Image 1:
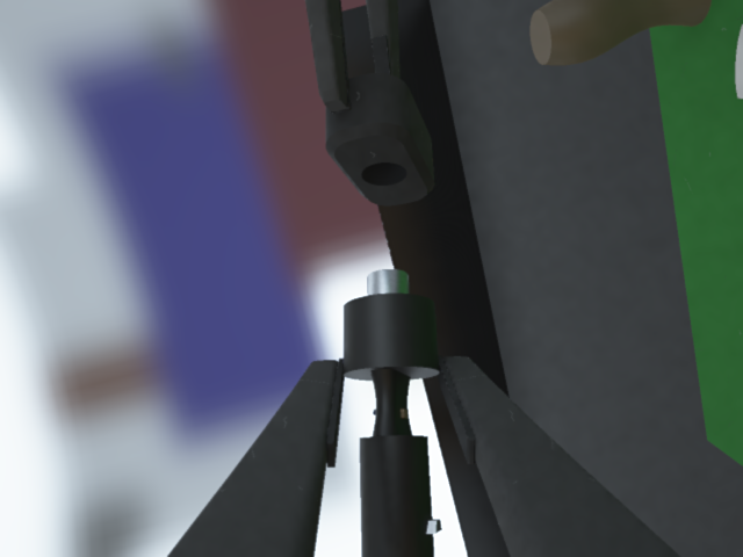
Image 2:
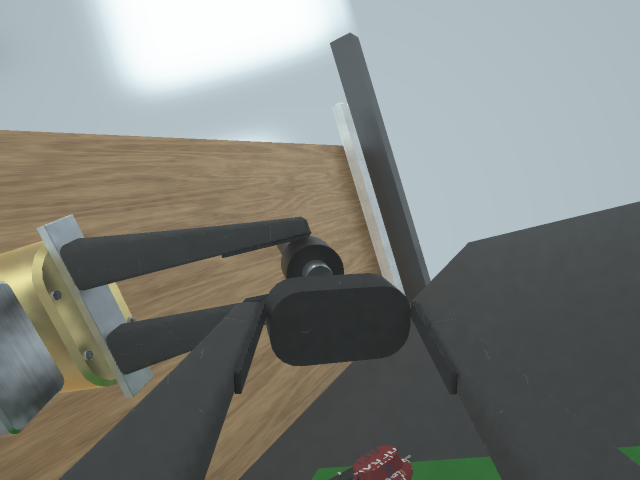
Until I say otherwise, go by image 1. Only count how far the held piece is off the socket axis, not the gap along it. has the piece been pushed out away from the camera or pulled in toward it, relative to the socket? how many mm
pushed out away from the camera, 3.1 mm
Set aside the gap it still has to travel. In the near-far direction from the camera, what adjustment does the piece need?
Move it nearer the camera.
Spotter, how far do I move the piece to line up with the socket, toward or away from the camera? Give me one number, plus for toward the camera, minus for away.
+3.1 mm
